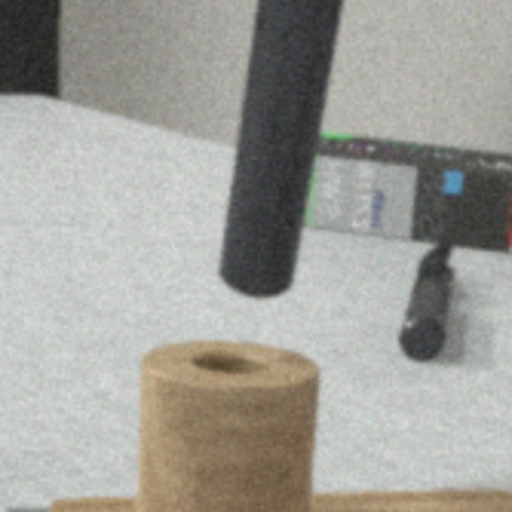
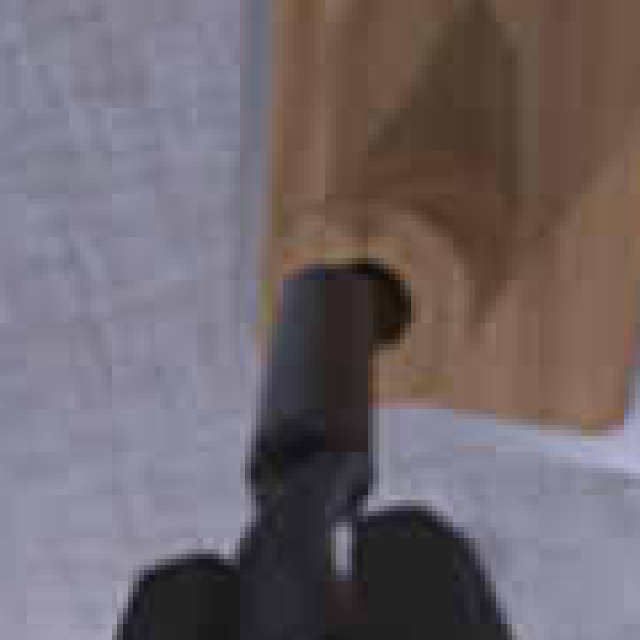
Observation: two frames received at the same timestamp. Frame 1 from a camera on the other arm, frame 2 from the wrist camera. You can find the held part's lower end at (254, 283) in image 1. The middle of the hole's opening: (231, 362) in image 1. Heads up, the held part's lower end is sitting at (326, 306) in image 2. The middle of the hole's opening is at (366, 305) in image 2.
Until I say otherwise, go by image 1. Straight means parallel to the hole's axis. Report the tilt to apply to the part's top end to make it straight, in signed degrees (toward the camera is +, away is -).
-15°
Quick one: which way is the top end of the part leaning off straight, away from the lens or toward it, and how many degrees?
Toward the lens, 15°
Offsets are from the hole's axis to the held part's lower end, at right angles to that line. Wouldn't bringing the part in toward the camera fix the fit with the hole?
Yes
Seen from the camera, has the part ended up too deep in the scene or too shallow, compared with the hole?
Too deep
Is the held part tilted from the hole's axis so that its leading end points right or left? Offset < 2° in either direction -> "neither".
left
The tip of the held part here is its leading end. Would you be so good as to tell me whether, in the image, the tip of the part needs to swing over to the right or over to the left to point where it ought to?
It needs to swing 5° over to the right.
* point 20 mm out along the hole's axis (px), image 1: (238, 218)
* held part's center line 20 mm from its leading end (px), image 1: (276, 147)
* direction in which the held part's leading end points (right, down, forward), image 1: [-0.18, 0.76, 0.62]
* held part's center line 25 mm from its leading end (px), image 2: (318, 392)
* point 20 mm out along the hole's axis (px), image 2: (311, 365)
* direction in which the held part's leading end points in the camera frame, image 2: [0.08, -0.32, 0.94]
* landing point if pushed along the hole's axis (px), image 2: (355, 277)
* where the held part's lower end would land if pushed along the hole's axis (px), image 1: (250, 359)
